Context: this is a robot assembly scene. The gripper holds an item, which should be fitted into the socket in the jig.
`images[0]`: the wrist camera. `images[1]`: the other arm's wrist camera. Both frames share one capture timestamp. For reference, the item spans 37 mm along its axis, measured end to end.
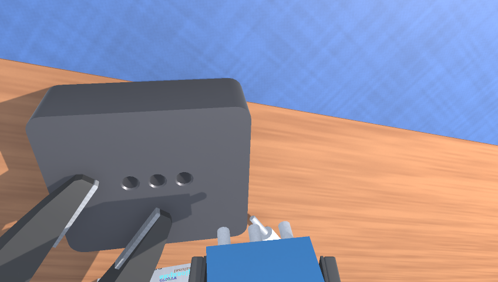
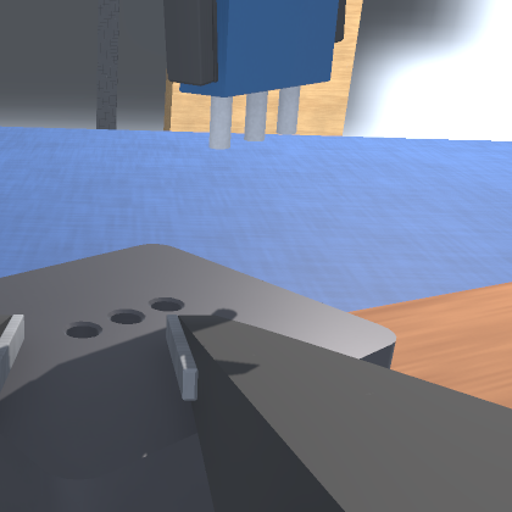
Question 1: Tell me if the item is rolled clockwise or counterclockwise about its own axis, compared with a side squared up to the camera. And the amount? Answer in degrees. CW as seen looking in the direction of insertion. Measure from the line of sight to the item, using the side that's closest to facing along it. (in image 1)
clockwise, 7.1 degrees
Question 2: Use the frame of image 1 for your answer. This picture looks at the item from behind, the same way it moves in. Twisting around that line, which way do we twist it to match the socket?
Clockwise.
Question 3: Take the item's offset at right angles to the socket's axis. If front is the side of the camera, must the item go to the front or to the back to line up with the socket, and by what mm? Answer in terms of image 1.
To the back, 1.0 mm.
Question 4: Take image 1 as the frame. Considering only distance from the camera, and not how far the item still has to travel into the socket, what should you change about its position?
Move it farther from the camera
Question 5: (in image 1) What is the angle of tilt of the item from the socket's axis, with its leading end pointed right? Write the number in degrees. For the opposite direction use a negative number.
2.2
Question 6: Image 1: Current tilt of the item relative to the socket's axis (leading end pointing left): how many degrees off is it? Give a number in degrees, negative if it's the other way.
-2.2
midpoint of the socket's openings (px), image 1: (157,181)
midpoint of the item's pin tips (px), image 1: (253,228)
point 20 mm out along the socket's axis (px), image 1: (155,213)
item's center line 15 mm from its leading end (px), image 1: (259,259)
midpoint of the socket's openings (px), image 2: (126,316)
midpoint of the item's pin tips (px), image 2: (254,139)
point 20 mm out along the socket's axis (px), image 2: (129,228)
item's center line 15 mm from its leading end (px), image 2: (258,71)
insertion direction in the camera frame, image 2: [-0.02, 0.91, 0.42]
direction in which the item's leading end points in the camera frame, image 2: [0.02, 0.90, 0.43]
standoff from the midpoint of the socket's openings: 34.5 mm
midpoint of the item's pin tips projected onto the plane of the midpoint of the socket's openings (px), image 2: (239,278)
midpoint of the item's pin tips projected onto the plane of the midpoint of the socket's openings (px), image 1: (241,171)
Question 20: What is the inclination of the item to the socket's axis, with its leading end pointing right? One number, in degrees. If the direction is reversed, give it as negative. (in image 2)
2.2
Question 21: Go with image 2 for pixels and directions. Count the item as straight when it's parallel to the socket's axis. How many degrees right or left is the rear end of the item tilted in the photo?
2.2° left.
